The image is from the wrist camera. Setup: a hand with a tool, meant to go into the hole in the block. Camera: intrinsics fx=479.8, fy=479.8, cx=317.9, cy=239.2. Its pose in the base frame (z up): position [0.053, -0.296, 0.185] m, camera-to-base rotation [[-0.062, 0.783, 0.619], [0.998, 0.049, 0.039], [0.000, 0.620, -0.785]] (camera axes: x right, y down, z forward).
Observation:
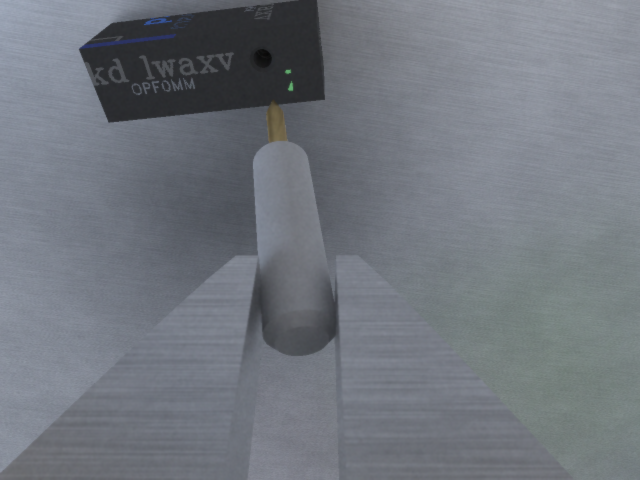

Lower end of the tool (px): [273, 100]
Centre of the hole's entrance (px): [262, 59]
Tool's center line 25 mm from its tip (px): [279, 152]
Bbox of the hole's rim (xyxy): [253, 50, 271, 68]
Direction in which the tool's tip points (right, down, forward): [-0.13, -0.72, 0.68]
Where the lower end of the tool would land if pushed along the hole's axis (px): [277, 76]
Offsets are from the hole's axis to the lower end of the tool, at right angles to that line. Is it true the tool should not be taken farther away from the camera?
Yes
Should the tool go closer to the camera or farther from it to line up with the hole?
Closer
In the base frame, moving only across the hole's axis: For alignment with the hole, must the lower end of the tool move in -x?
Yes
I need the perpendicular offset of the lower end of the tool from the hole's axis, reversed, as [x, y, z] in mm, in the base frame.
[-4.9, -5.0, 0.0]
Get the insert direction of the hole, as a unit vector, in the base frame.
[0.00, 0.00, -1.00]
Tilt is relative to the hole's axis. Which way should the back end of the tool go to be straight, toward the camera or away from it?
Toward the camera, by 6.1°.
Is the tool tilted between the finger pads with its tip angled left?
Yes
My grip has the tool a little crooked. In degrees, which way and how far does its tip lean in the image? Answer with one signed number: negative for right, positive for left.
9.4°
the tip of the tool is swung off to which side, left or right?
left
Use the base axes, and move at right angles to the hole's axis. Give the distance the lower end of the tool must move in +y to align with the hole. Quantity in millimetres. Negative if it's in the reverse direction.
-5.0
